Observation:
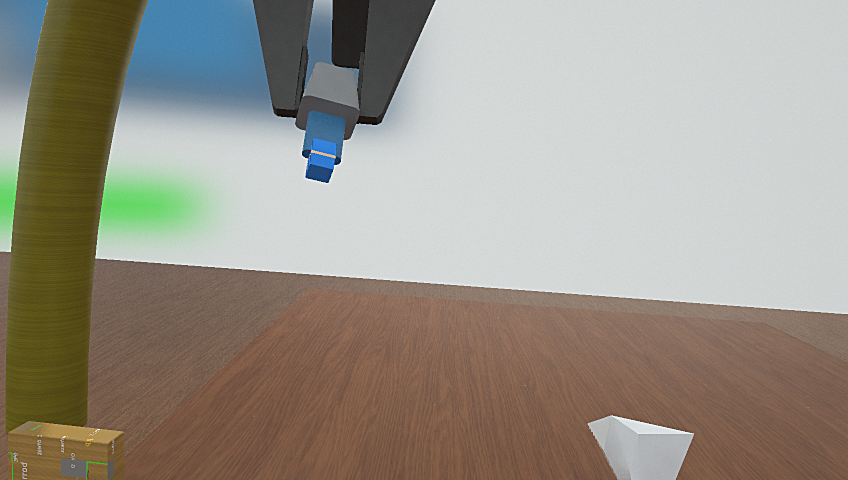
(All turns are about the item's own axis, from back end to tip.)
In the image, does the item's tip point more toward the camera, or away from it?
toward
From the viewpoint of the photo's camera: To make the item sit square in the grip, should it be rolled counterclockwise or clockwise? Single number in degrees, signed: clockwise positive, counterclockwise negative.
-14
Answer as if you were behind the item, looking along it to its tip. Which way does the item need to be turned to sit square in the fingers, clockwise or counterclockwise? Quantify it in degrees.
14 deg clockwise
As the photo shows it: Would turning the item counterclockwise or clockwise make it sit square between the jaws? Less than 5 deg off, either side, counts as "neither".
counterclockwise
